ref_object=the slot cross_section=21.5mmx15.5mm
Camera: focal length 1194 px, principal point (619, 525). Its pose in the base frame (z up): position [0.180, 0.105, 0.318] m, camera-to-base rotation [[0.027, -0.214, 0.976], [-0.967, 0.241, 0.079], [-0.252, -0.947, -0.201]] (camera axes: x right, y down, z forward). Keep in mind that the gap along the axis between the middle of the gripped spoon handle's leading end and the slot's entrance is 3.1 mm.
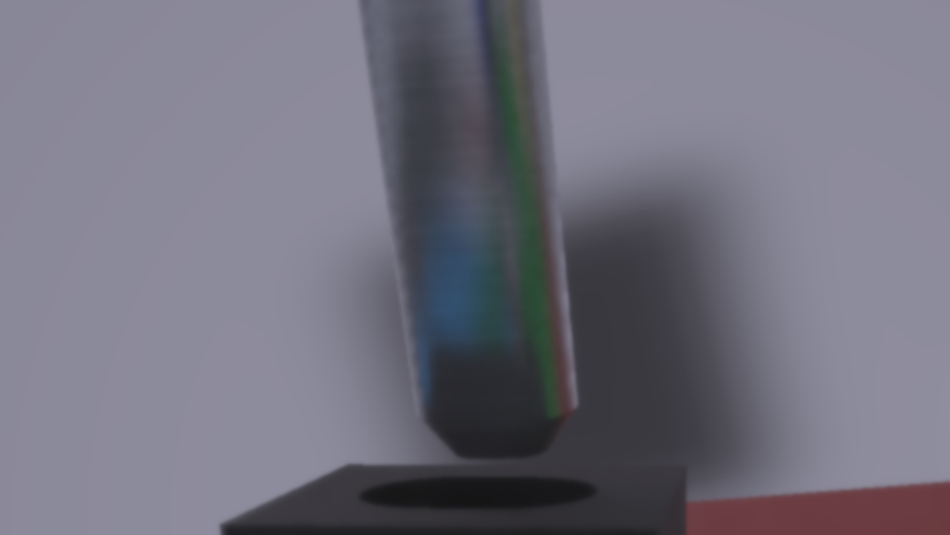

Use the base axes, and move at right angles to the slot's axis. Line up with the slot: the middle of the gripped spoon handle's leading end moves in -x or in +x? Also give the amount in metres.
-x, 0.005 m

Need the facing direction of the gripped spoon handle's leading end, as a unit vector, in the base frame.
[0.17, 0.18, -0.97]

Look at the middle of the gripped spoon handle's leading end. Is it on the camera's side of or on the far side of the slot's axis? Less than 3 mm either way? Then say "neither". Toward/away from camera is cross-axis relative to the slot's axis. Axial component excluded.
Far side

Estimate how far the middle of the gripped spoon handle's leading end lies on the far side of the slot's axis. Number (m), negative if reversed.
0.005

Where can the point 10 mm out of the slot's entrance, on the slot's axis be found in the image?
(474, 379)

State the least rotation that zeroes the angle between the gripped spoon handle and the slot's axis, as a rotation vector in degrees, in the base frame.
[3, 10, 2]

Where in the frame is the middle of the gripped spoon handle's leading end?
(502, 449)

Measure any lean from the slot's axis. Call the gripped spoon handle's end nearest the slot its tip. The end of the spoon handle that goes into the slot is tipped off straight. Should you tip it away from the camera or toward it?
toward

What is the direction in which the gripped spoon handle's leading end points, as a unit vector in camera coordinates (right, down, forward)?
[0.07, 0.92, 0.38]

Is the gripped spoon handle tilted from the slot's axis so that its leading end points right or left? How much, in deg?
Right, 4.4°

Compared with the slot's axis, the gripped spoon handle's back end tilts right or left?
Left

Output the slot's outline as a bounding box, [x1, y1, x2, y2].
[359, 476, 598, 509]

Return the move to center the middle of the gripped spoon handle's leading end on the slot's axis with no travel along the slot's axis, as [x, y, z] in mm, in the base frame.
[-5.0, 1.5, 0.4]

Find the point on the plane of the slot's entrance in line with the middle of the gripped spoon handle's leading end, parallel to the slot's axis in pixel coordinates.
(503, 481)

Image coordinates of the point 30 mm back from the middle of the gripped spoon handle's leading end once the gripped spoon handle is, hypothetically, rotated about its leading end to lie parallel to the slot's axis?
(488, 109)

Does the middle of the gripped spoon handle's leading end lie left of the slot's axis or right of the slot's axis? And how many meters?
Right, 0.002 m

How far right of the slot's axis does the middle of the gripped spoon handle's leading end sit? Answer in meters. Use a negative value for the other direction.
0.002

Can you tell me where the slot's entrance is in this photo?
(478, 491)
